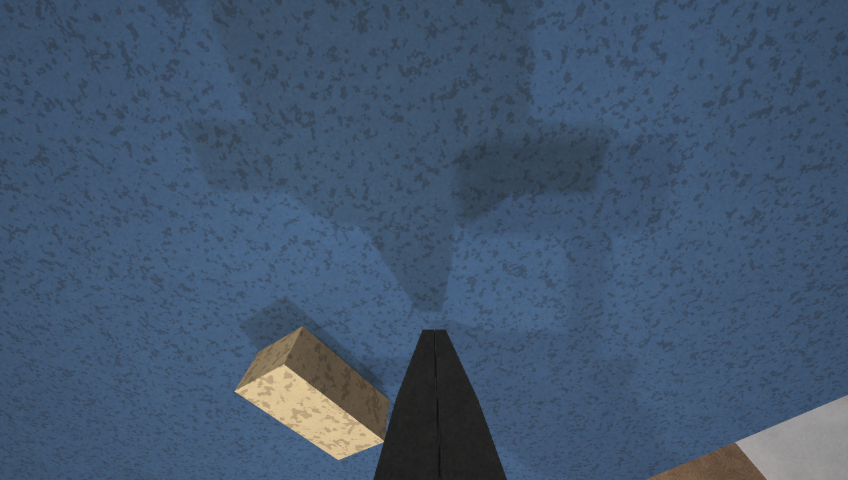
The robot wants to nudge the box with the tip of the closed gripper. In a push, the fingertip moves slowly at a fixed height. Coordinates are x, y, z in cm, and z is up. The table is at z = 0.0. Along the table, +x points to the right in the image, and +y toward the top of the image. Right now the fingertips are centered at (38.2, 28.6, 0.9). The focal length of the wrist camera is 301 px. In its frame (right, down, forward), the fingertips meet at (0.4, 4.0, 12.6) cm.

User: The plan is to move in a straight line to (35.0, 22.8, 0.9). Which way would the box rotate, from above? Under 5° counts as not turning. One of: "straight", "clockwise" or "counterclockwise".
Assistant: clockwise
